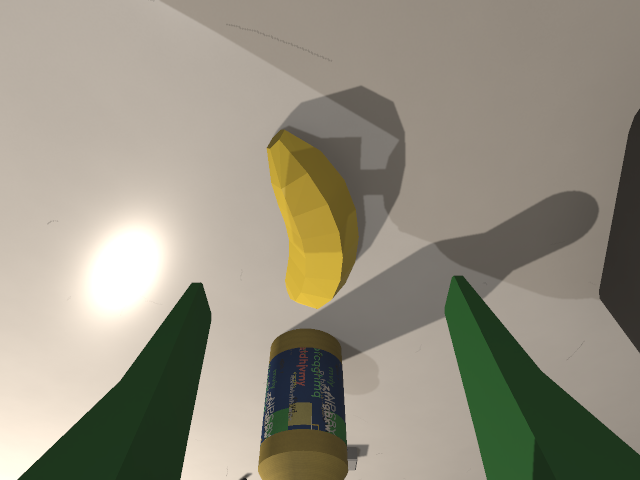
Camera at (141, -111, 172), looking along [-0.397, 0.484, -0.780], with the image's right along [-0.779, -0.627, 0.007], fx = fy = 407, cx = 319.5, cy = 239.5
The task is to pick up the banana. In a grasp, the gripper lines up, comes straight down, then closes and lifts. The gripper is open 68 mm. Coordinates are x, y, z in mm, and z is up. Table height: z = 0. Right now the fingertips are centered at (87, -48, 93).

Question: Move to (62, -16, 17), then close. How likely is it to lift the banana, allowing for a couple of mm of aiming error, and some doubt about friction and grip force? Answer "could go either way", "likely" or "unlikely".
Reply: could go either way

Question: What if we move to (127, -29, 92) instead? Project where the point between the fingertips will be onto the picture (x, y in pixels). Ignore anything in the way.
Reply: (165, 268)

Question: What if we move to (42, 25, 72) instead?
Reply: (300, 392)

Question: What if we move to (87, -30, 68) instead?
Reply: (294, 271)

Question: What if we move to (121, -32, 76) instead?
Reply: (204, 233)
